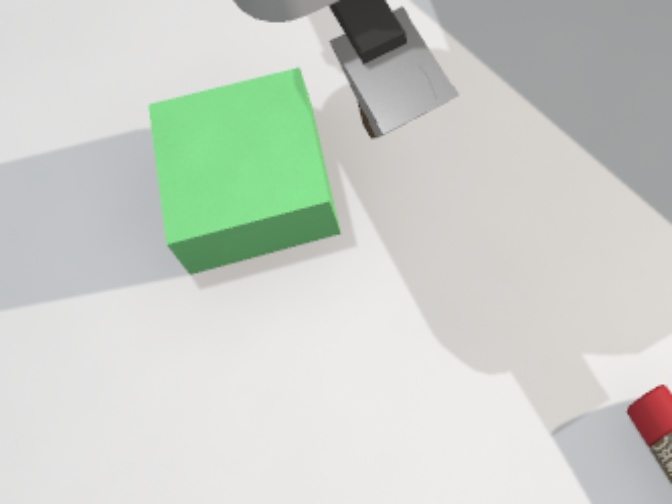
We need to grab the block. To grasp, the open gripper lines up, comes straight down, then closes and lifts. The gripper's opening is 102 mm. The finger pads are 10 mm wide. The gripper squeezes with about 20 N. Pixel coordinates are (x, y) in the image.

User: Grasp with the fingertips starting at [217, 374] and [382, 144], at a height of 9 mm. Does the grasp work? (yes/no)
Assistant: no
